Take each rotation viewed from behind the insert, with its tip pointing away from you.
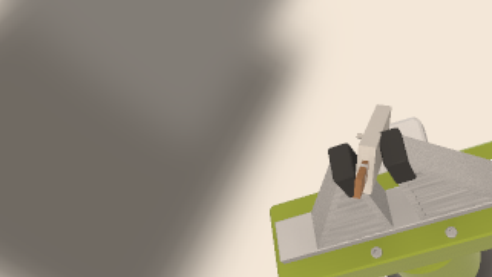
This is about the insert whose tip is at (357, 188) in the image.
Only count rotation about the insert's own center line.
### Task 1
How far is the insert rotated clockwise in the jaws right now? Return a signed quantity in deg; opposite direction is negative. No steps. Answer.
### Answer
-25
